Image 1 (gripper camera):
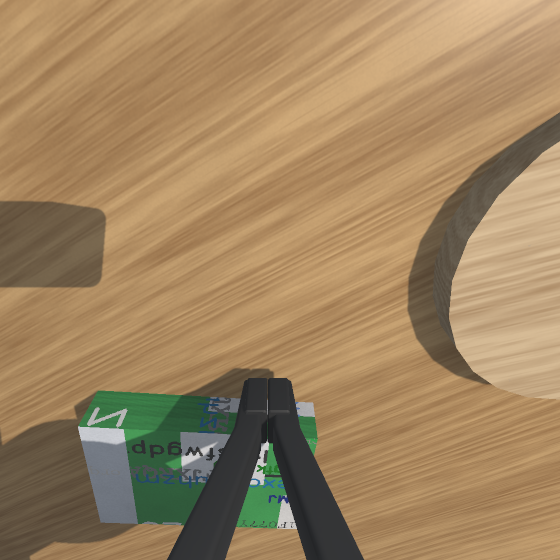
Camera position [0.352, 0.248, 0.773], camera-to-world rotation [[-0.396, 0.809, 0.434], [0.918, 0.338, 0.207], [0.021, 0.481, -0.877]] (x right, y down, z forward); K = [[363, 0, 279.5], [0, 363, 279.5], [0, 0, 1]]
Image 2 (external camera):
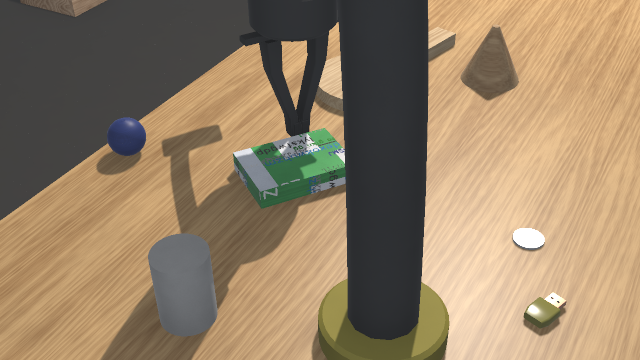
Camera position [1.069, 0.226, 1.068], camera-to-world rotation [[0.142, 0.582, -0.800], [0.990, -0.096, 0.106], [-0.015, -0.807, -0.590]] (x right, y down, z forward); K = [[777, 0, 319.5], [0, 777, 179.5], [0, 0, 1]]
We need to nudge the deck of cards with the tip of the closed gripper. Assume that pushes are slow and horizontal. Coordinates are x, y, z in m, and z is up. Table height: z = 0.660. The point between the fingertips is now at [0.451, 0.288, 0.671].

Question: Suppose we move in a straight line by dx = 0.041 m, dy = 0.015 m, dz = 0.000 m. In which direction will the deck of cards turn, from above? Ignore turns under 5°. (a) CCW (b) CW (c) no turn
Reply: b

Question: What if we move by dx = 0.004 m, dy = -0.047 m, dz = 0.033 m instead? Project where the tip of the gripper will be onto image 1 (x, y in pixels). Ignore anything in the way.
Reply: [108, 445]

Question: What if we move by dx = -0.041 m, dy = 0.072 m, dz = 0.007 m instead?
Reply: [493, 385]

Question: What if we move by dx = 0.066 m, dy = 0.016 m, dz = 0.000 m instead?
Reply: [245, 495]

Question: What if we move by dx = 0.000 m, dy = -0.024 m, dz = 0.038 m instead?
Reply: [188, 470]

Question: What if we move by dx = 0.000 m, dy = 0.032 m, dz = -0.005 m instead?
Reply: [338, 406]
